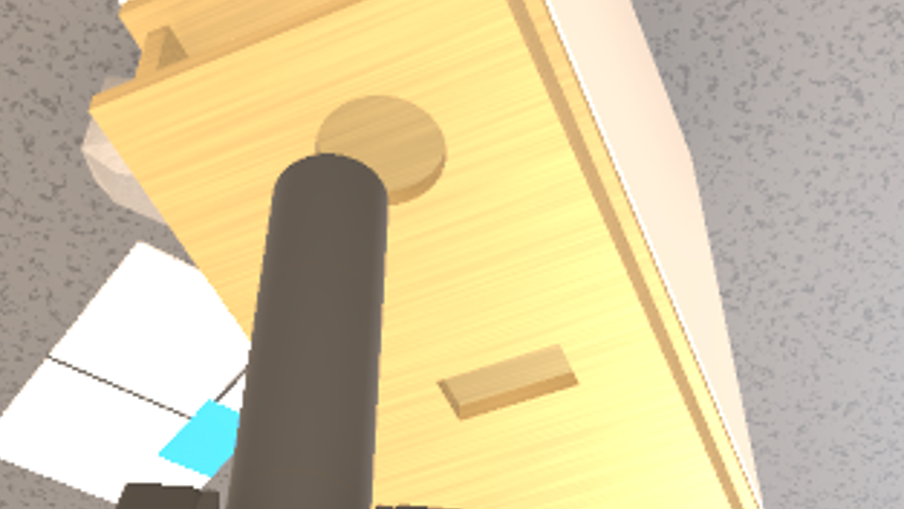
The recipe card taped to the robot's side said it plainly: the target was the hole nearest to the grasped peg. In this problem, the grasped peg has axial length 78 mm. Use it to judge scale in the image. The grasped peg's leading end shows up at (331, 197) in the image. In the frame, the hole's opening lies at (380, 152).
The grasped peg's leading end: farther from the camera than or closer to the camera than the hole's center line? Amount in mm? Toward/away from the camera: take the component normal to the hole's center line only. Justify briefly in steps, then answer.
Tip at (331, 197), hole at (380, 152)
Gap along the axis ≈ 10.6 mm
Pushed straight in, it lands at (336, 143)
Its miss has a component of 4.5 px closer to the camera
Scale that way ≈ 7.23 px/mm
Offset = 4.5 / 7.23 = 0.6 mm
=> closer, 0.6 mm
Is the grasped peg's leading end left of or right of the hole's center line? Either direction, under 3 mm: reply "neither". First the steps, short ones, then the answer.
Tip at (331, 197), hole at (380, 152)
Gap along the axis ≈ 10.6 mm
Pushed straight in, it lands at (336, 143)
Its miss has a component of 44.7 px left
Scale that way ≈ 8.63 px/mm
Offset = 44.7 / 8.63 = 5.2 mm
=> left
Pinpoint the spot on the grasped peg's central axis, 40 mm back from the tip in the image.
(304, 456)
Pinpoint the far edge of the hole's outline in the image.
(375, 205)
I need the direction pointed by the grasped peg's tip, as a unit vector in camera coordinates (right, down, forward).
[0.00, -0.71, 0.70]
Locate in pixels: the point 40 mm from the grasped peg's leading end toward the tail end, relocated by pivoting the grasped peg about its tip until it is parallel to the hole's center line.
(304, 456)
